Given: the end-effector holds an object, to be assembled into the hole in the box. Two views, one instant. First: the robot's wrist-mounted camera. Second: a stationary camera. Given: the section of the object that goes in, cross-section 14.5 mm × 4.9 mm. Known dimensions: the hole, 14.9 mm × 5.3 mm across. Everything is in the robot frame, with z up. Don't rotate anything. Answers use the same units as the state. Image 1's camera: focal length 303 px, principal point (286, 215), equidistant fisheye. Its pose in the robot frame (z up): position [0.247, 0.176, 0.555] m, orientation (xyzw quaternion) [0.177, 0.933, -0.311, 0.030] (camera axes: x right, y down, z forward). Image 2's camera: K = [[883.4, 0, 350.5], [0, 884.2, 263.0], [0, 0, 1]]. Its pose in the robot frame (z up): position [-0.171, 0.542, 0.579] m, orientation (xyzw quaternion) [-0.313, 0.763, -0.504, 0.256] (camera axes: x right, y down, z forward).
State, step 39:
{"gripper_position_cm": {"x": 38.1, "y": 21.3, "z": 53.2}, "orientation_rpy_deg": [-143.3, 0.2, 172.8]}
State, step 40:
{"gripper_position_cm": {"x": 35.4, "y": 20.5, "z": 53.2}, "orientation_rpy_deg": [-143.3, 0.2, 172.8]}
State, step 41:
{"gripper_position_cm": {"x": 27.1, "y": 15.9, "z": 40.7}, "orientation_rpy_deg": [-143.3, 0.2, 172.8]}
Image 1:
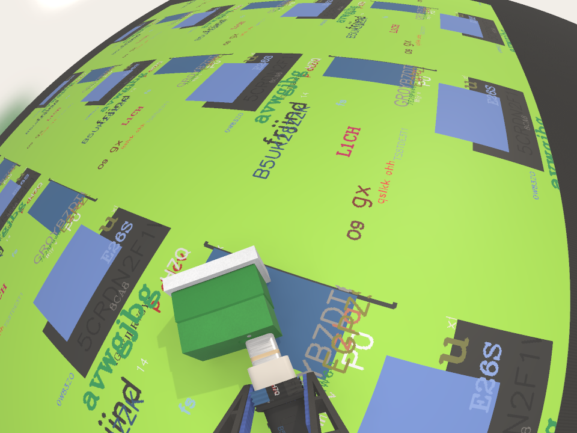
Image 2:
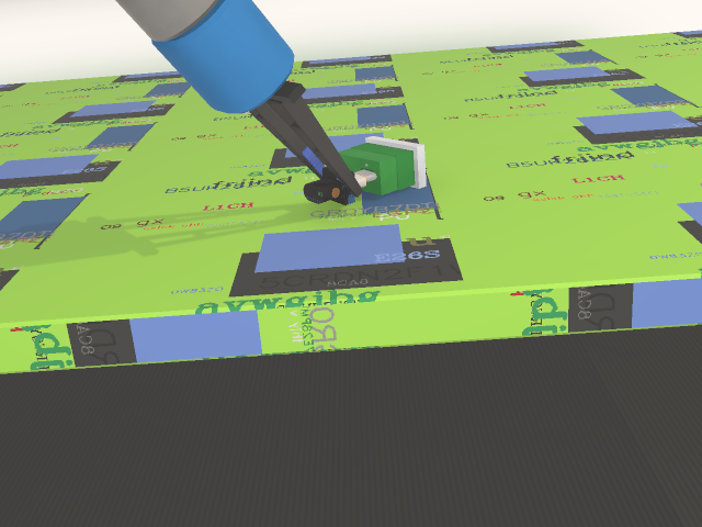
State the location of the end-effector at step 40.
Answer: {"x": 35.4, "y": 20.5, "z": 53.2}
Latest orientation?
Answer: [-143.3, 0.2, 172.8]
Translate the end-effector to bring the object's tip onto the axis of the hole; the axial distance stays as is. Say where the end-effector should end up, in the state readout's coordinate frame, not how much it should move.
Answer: {"x": 27.4, "y": 15.9, "z": 40.8}
